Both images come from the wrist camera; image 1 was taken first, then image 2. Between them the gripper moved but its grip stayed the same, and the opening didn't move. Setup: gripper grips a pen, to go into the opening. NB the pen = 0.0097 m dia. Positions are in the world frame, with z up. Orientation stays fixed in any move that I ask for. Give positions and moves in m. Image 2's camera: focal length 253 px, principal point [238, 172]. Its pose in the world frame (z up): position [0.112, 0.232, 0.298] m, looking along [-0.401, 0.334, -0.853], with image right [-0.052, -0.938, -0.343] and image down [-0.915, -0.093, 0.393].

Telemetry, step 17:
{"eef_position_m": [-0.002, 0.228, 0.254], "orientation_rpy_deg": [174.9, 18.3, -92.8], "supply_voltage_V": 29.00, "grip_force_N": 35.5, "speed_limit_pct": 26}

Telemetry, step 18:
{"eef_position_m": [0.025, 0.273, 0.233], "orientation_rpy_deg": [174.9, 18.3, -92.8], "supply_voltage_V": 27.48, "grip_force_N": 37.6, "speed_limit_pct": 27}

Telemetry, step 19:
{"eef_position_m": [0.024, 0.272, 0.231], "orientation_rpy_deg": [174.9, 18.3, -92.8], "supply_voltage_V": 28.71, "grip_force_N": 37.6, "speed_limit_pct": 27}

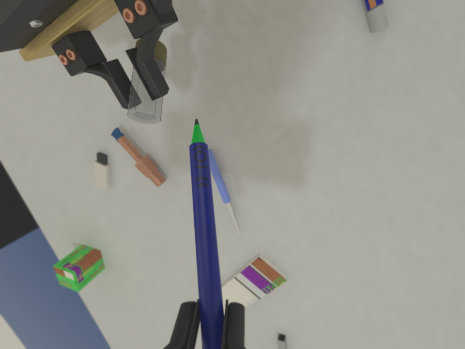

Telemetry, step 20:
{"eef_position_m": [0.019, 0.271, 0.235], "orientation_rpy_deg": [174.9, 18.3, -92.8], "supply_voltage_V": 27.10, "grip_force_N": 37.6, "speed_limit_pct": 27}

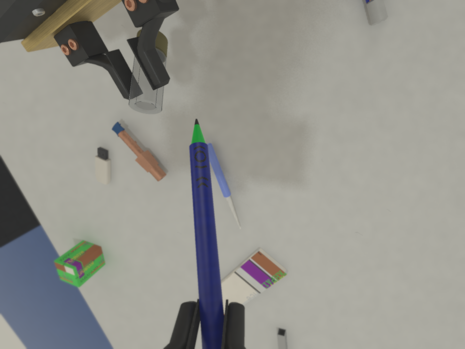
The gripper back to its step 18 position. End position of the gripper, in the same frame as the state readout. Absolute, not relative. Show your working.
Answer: Now at [0.019, 0.271, 0.235]
Move by [0.006, 0.002, -0.002]
x: 0.019 + 0.006 = 0.025
y: 0.271 + 0.002 = 0.273
z: 0.235 - 0.002 = 0.233
So: [0.025, 0.273, 0.233]
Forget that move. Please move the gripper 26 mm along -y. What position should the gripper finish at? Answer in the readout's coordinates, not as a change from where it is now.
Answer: [0.019, 0.245, 0.235]
